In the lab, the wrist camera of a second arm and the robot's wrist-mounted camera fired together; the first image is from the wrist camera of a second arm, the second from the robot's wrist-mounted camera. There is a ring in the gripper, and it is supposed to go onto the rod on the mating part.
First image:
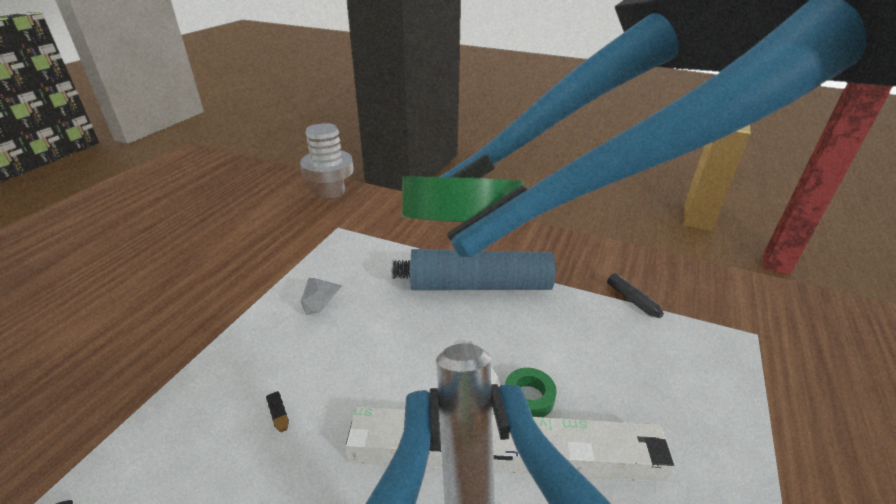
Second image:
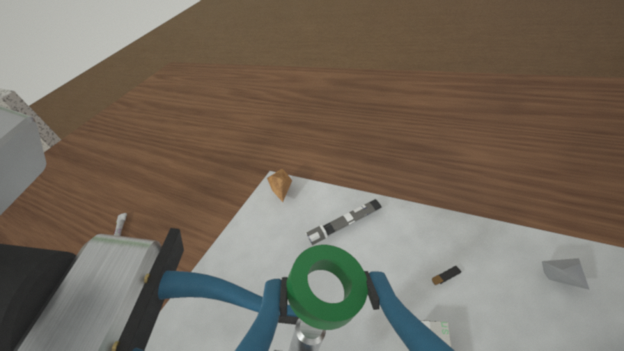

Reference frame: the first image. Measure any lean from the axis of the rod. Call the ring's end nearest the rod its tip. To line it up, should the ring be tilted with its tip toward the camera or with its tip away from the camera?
Tilt it 6° with its tip away from the camera.
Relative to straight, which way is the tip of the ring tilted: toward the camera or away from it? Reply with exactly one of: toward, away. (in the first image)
toward
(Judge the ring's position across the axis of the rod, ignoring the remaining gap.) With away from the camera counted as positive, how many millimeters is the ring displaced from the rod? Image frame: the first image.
-0.8 mm
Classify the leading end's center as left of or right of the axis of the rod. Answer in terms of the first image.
Right
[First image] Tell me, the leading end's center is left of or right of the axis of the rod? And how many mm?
Right, 1.2 mm
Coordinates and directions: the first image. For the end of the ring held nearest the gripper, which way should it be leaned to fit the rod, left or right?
left
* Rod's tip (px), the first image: (463, 351)
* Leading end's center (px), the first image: (461, 217)
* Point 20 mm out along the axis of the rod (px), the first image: (460, 283)
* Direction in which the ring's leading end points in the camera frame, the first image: [-0.03, 0.99, 0.14]
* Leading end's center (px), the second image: (323, 290)
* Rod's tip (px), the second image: (311, 327)
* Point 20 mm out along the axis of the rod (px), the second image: (318, 308)
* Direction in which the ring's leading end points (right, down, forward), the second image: [-0.24, 0.65, 0.72]
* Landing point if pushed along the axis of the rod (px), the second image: (309, 329)
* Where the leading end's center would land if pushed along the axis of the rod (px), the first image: (467, 353)
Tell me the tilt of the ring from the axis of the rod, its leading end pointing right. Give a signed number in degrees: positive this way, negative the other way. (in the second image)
-7
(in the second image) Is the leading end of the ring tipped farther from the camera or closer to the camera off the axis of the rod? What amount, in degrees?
Farther, 3°
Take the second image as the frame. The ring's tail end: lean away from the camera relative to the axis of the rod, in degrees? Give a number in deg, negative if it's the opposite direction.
-3
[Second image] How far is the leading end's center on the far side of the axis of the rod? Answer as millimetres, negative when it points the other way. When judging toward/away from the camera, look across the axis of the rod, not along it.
-1.3
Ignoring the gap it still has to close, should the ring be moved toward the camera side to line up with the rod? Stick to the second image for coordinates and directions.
No
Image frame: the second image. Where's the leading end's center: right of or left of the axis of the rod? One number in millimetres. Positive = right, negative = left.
-0.5
